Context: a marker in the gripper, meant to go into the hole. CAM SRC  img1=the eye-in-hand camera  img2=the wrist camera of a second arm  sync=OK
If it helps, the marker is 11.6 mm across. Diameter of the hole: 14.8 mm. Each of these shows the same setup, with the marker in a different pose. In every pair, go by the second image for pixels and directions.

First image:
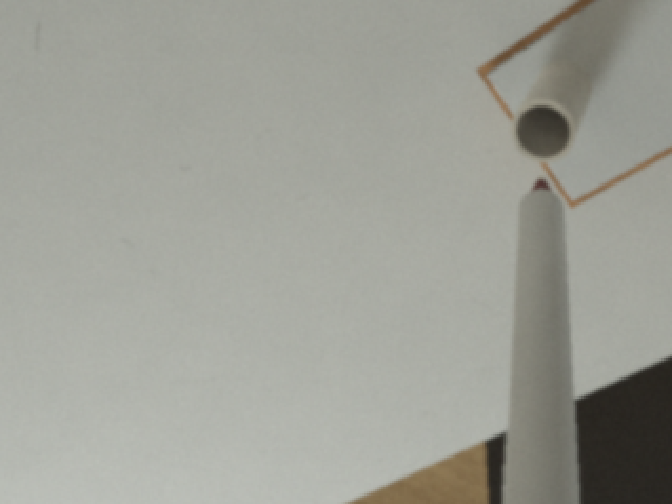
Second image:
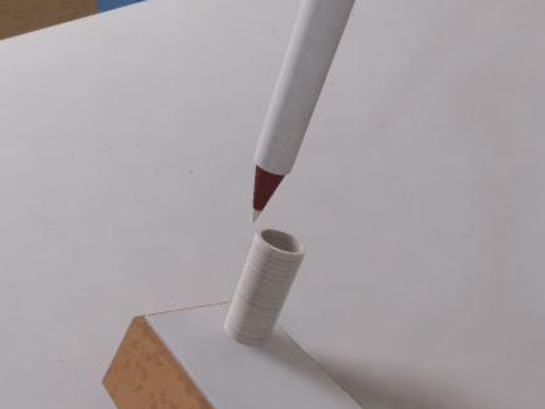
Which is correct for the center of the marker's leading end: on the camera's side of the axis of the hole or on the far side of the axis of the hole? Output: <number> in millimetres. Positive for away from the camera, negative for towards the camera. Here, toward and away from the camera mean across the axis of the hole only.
-3
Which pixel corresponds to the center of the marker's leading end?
[253, 221]
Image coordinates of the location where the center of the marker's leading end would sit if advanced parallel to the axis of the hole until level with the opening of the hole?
[249, 232]

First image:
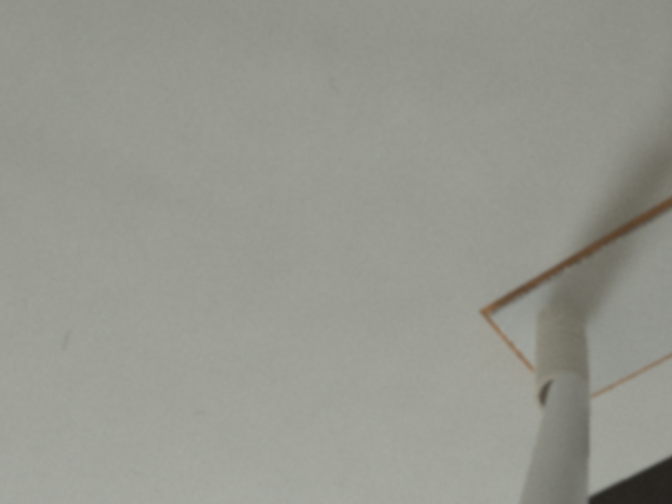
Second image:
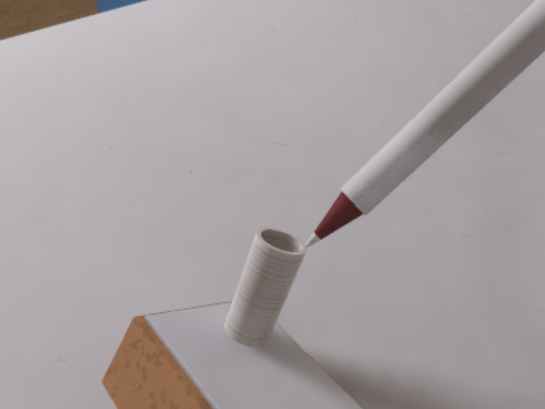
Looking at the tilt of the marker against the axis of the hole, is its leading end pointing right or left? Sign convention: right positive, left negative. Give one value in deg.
-24
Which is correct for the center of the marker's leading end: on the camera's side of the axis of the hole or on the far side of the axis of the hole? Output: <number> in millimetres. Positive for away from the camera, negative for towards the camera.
0
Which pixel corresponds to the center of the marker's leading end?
[306, 246]
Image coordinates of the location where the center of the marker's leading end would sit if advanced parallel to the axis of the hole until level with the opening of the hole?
[304, 249]

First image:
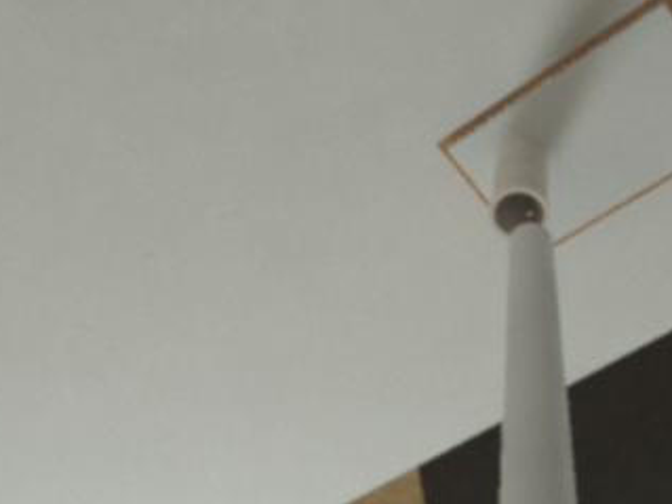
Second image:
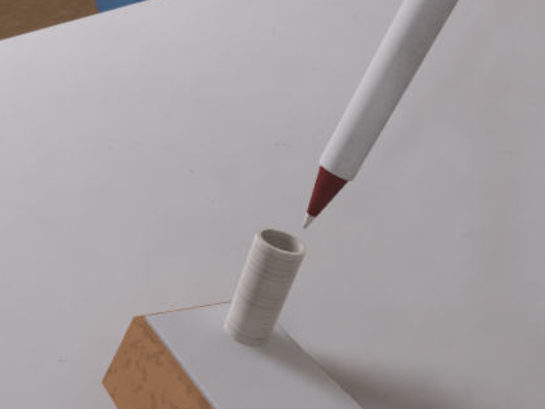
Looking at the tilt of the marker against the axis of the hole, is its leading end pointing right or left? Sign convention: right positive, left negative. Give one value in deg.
-7
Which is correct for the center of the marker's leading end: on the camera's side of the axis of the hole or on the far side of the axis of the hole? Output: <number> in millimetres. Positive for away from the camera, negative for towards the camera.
-2
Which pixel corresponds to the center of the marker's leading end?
[304, 227]
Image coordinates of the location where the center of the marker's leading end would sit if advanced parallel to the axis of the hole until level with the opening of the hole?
[295, 248]

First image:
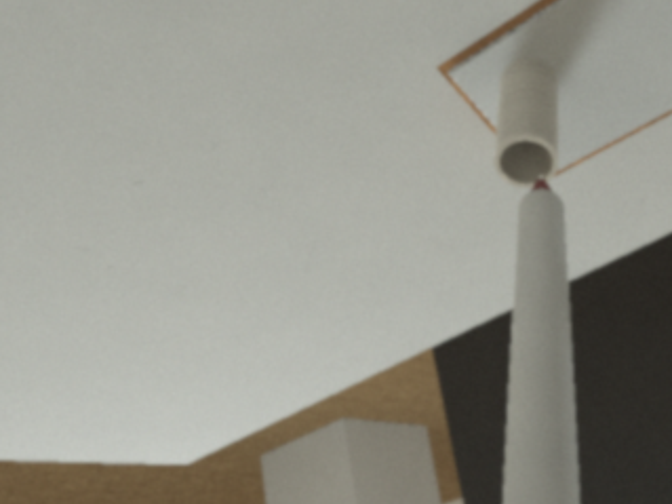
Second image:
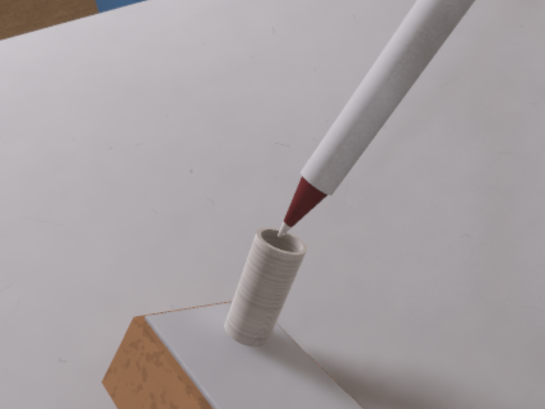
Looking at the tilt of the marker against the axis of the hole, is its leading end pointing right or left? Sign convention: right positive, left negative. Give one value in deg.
-14
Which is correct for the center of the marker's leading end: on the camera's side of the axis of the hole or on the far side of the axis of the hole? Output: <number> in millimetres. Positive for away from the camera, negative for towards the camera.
-5
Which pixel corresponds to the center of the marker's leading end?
[279, 236]
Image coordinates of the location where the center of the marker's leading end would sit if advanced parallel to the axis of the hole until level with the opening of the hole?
[276, 244]

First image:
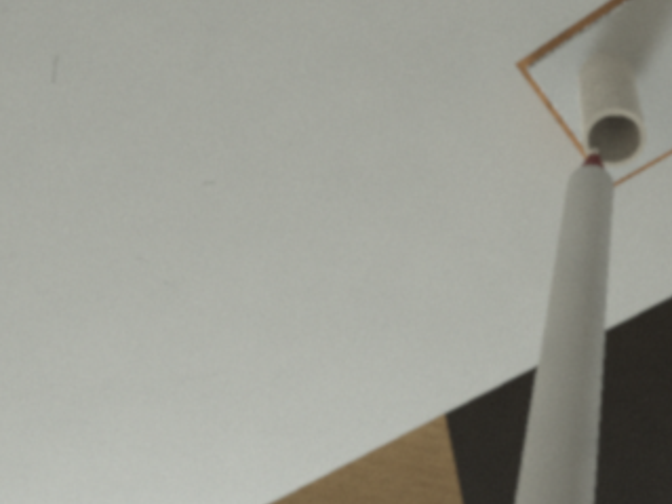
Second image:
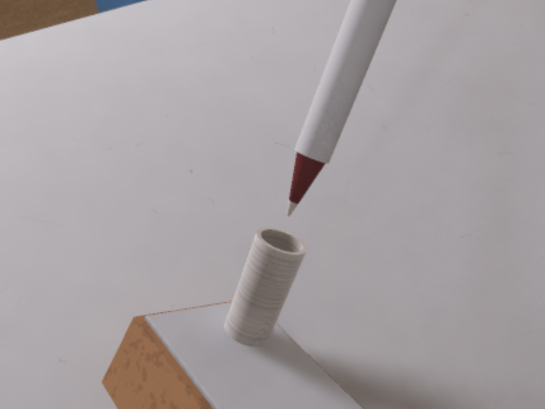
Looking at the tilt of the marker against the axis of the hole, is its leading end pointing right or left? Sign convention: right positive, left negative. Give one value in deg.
-1
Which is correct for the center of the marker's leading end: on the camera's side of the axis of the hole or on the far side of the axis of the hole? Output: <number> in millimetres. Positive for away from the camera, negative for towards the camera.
6
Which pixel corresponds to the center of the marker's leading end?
[288, 215]
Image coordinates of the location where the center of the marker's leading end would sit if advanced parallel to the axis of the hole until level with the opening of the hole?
[281, 233]
